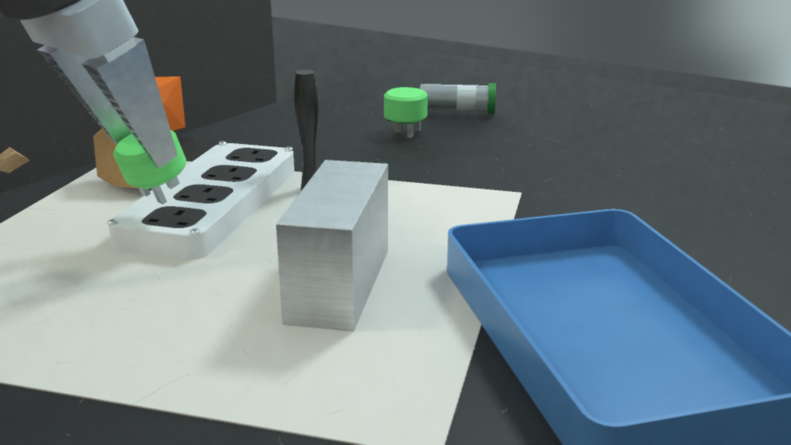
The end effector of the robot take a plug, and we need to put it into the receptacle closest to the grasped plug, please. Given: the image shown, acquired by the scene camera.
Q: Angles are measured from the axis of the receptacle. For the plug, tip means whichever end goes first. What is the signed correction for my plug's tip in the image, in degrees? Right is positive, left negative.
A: -15°
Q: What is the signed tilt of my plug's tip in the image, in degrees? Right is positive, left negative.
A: 15°
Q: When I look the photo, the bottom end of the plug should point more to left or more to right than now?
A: left
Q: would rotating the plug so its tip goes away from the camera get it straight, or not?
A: no
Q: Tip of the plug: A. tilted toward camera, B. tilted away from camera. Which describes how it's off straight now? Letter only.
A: B
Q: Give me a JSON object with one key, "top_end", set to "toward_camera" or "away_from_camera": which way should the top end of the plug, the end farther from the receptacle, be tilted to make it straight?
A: {"top_end": "away_from_camera"}
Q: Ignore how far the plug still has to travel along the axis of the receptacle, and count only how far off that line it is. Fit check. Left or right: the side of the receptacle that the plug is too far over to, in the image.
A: Left
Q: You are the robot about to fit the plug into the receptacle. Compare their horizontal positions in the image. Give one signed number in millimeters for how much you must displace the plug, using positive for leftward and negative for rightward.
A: -4.0 mm
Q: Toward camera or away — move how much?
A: 5.5 mm toward the camera.
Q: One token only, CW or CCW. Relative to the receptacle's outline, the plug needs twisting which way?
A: CCW
